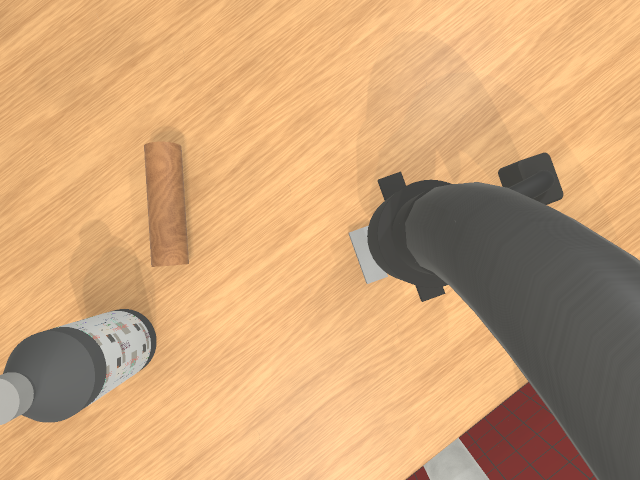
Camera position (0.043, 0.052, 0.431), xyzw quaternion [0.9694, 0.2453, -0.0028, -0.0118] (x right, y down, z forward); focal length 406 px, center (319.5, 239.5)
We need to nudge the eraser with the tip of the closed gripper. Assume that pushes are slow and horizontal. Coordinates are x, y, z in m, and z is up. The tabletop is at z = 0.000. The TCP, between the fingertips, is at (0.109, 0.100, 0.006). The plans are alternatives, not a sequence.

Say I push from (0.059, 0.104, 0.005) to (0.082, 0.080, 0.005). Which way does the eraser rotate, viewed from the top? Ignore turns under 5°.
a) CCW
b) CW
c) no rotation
c

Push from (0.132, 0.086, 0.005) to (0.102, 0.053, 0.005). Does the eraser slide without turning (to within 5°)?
No

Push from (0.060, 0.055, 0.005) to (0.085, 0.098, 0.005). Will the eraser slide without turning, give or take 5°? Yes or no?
No
